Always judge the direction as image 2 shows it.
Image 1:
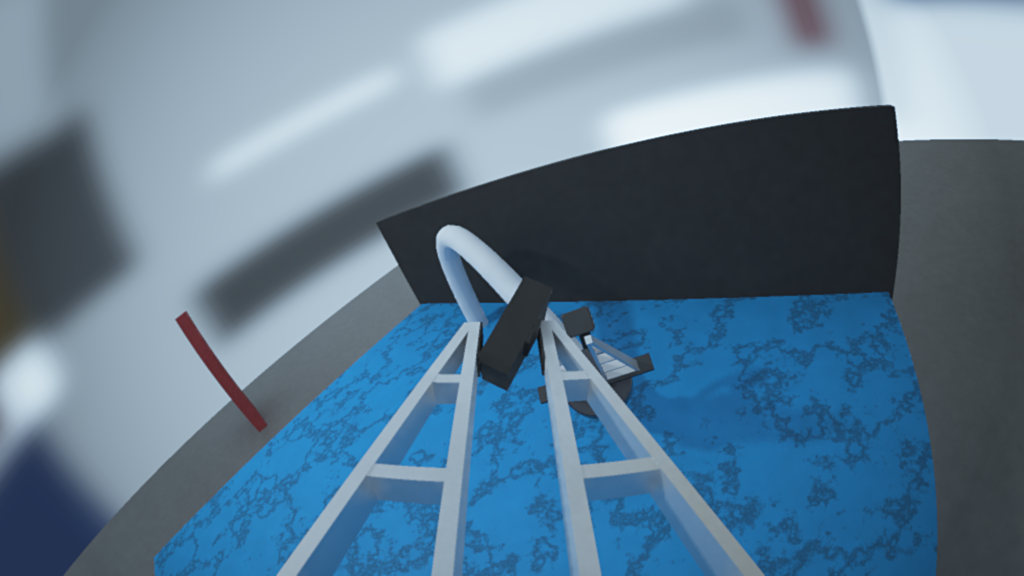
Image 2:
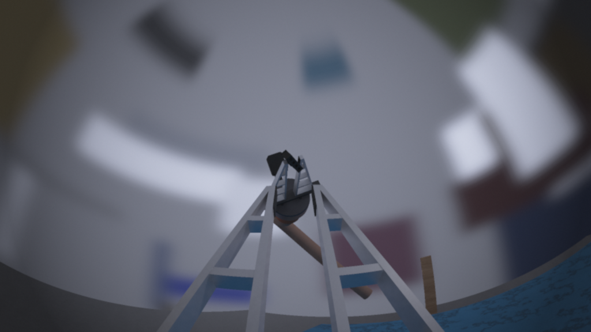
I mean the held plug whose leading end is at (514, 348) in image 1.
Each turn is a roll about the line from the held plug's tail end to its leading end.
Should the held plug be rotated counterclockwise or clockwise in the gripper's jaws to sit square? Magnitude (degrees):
clockwise, 28 degrees

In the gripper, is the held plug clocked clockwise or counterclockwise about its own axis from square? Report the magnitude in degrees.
counterclockwise, 28 degrees
